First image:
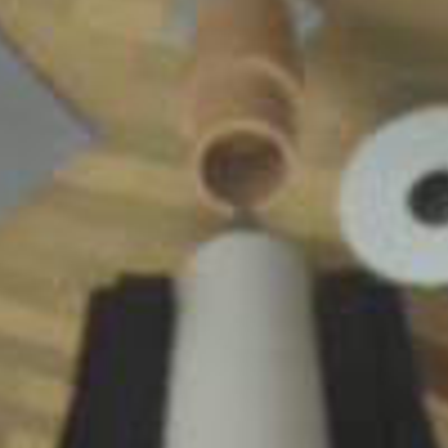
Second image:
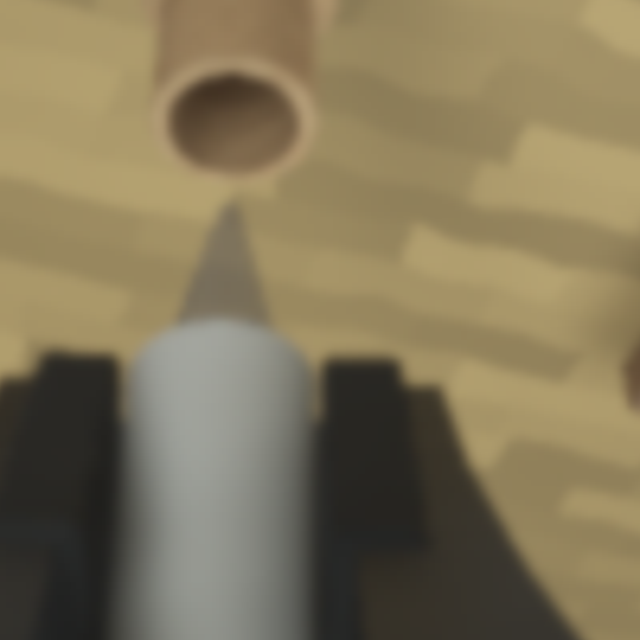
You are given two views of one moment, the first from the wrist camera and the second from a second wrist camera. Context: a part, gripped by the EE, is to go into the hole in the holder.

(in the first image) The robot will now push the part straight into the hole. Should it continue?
Yes. It's lined up and straight, so push it straight in.
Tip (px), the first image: [244, 209]
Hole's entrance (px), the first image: [244, 169]
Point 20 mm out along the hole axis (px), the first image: [244, 244]
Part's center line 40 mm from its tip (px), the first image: [246, 406]
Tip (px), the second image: [229, 210]
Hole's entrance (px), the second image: [232, 124]
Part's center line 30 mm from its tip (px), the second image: [216, 517]
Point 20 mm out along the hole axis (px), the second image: [225, 297]
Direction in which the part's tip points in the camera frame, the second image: [0.01, -0.77, 0.63]
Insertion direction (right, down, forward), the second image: [0.02, -0.77, 0.63]
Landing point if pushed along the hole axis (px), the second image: [233, 122]
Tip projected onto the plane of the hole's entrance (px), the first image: [243, 171]
